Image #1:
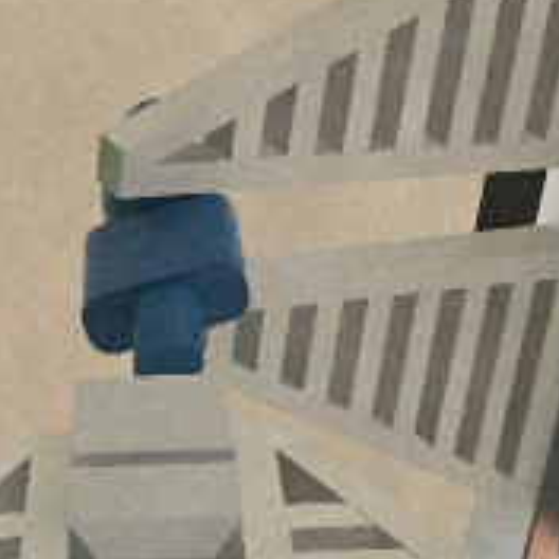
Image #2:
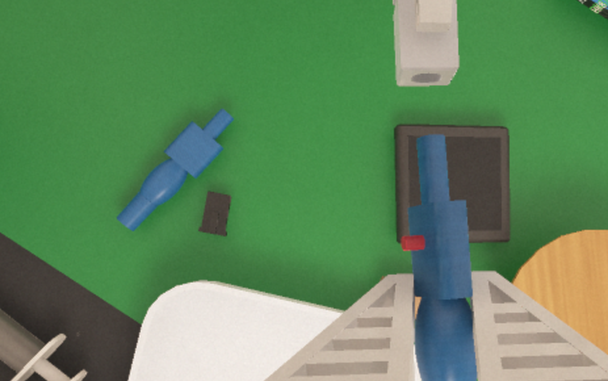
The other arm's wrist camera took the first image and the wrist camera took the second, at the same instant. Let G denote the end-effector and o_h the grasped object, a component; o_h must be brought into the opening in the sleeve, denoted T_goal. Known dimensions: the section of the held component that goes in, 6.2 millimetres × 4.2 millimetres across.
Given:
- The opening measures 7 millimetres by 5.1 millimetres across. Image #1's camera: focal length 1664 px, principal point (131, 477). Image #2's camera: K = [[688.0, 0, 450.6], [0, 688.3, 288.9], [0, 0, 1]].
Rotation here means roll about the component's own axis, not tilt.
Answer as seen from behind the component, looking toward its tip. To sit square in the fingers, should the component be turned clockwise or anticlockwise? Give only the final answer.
anticlockwise
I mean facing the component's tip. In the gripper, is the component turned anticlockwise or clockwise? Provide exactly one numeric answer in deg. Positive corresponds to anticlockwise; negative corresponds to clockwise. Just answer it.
23.3
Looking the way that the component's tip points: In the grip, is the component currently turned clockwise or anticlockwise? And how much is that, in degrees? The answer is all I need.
clockwise, 23.3°
